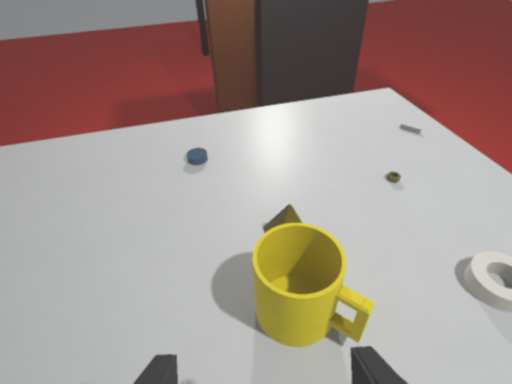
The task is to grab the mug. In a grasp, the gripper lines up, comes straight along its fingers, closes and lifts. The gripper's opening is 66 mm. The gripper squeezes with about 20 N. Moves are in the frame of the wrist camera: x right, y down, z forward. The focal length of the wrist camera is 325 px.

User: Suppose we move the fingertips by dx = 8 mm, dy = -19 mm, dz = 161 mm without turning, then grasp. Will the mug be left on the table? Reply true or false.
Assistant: false
